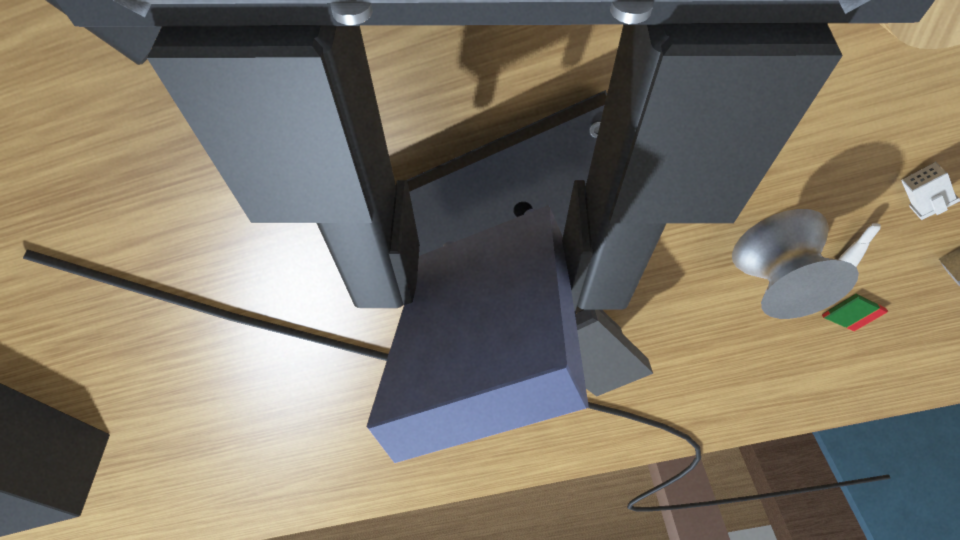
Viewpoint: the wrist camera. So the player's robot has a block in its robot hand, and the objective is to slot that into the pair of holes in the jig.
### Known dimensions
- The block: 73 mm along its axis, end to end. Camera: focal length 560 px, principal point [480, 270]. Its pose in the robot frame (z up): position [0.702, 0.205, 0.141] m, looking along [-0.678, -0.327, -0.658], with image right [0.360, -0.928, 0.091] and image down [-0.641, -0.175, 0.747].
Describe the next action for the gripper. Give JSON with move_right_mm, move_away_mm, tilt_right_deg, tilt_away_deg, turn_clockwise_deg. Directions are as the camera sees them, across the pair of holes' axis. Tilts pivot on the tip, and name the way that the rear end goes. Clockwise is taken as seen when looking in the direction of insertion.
{"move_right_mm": 21.9, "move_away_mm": -4.6, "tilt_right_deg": 1, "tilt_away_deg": 3, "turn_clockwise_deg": -1}
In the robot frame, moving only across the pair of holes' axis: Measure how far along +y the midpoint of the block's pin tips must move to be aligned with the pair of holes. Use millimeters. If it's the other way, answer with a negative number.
-17
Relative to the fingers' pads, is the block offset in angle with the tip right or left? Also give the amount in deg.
Right, 2°
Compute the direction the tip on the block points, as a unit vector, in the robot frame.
[-0.23, -0.25, -0.94]
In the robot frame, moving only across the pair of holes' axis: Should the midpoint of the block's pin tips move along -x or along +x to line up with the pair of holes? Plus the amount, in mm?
+x, 14 mm
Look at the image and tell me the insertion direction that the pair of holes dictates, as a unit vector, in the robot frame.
[-0.19, -0.21, -0.96]
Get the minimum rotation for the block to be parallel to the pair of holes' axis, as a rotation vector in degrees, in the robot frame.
[2, -2, 0]
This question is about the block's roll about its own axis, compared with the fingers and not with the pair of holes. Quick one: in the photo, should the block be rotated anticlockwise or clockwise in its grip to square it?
It should be rotated clockwise in its grip.
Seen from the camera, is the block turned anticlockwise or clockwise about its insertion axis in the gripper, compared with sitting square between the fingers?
Anticlockwise
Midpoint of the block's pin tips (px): [491, 232]
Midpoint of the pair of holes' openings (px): [562, 194]
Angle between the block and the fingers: 61°
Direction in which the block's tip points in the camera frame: [0.06, -0.51, 0.86]
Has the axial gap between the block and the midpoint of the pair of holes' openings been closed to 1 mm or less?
No
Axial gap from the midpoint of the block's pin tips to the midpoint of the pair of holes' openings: 12 mm
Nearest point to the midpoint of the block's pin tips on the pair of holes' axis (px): [566, 212]
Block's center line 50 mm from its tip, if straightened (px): [487, 347]
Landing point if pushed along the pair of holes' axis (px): [491, 213]
